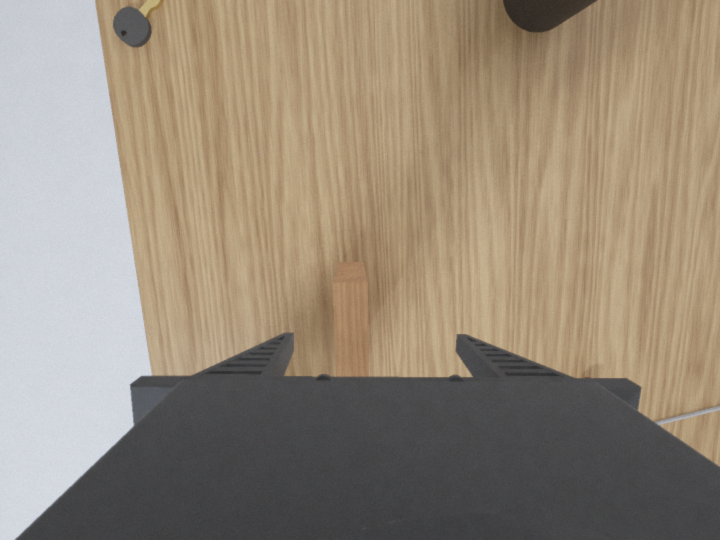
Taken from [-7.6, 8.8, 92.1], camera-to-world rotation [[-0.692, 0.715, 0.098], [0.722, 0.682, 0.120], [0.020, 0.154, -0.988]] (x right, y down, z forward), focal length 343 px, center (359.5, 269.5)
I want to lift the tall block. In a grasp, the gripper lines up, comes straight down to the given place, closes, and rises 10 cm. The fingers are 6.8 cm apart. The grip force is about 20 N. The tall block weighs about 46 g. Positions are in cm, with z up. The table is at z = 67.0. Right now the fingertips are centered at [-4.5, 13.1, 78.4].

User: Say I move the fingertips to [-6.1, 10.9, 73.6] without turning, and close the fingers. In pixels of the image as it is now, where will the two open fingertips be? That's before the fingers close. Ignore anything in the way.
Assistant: [299, 262] and [424, 263]

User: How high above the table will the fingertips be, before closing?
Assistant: 6.6 cm

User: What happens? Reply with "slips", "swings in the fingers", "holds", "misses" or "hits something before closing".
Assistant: misses

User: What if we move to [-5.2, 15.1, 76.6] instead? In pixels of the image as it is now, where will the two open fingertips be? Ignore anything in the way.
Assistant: [342, 345] and [485, 346]

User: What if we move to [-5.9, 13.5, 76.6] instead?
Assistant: [328, 312] and [473, 314]

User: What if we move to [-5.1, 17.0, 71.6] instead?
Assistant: [365, 336] and [473, 337]

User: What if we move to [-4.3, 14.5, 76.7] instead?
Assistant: [320, 350] and [463, 351]

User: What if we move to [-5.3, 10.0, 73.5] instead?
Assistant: [276, 261] and [401, 263]

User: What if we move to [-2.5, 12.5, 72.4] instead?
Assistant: [281, 322] and [396, 323]

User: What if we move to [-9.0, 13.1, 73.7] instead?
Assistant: [365, 252] and [489, 253]

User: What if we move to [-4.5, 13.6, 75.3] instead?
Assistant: [312, 326] and [445, 328]
